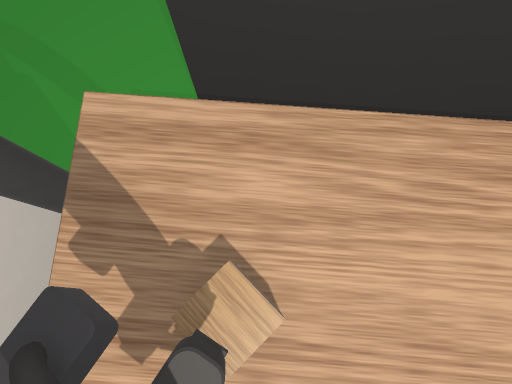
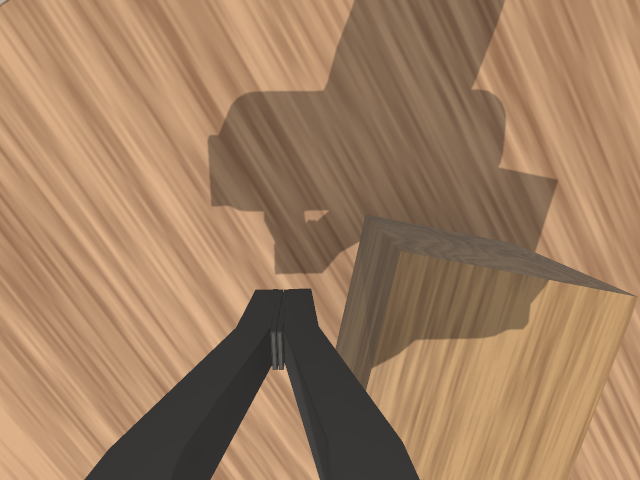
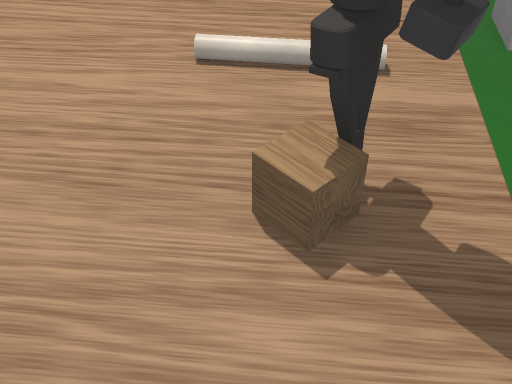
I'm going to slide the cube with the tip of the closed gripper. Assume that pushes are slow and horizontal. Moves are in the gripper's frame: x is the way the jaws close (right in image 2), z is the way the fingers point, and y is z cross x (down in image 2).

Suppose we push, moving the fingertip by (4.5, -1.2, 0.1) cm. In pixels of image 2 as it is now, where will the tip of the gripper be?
(414, 270)

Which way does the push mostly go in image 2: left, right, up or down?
right

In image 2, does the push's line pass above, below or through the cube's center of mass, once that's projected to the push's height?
Above it

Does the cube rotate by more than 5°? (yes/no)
yes
